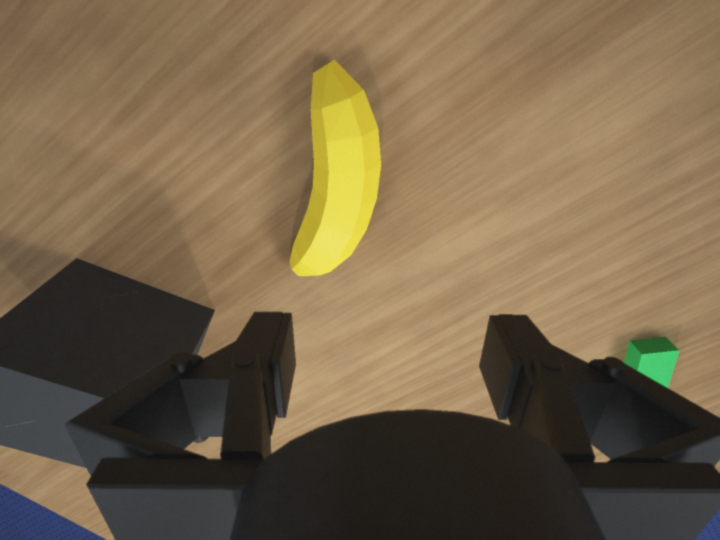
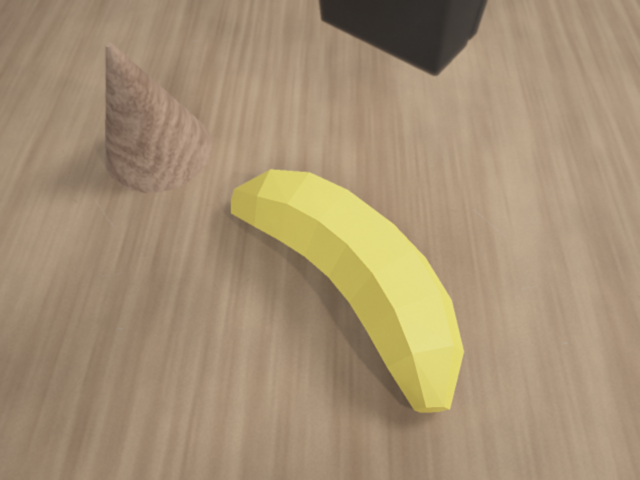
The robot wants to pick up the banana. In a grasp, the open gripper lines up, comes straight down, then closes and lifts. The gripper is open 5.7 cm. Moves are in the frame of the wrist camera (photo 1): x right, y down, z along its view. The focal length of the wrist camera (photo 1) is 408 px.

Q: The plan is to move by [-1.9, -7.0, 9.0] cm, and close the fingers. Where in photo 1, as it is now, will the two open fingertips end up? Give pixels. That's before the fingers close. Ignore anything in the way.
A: [285, 174] and [395, 176]

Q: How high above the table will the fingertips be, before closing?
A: 0.6 cm

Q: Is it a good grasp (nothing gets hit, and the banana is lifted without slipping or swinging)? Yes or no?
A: Yes
